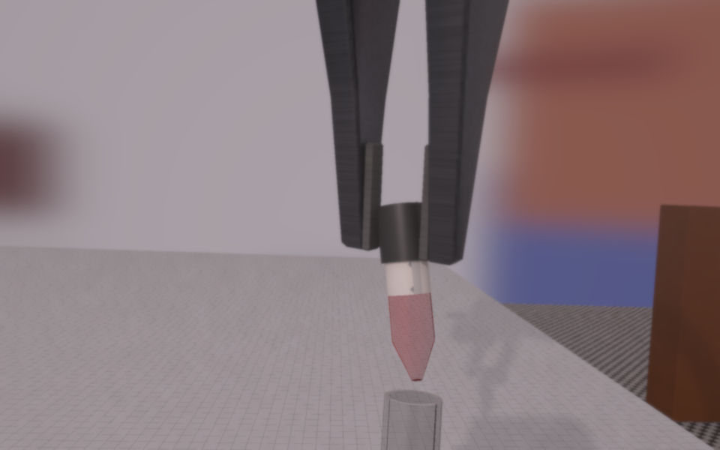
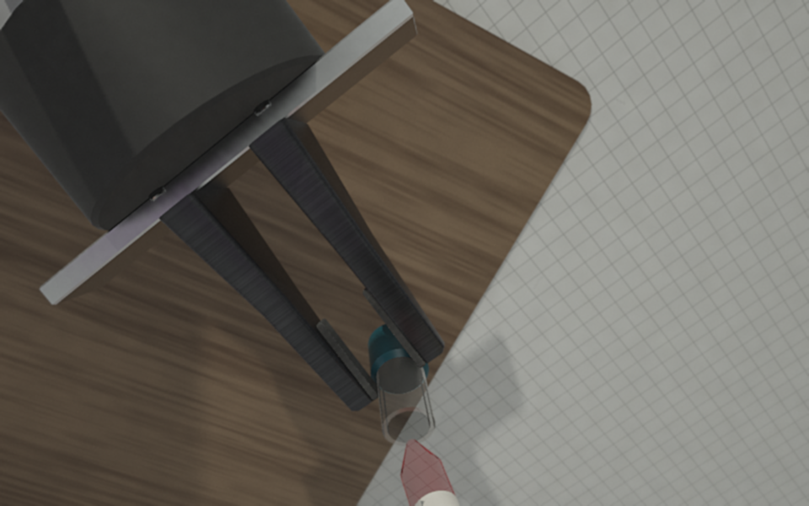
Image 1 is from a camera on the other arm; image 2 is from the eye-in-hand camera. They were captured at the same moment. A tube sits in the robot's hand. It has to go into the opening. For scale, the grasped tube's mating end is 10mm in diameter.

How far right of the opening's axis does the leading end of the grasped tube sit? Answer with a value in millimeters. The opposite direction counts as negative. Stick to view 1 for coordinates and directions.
0.6
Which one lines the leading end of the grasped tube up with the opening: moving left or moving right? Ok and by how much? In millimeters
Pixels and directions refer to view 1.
0.6 mm left
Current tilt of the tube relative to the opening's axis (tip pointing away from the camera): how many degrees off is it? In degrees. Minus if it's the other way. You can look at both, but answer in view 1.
0
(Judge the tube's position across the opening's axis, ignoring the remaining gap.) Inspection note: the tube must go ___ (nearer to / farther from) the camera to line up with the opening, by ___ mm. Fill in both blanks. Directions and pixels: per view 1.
Nearer to, 1.6 mm
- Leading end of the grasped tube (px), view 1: (417, 380)
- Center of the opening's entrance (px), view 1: (413, 397)
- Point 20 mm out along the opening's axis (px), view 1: (418, 308)
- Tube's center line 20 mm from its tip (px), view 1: (409, 292)
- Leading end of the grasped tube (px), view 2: (411, 443)
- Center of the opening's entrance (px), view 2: (408, 427)
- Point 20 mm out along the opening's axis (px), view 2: (420, 496)
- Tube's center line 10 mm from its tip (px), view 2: (422, 474)
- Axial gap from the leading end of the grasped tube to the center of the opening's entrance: 3.5 mm
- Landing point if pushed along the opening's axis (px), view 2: (409, 432)
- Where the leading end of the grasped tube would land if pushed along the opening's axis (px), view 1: (416, 395)
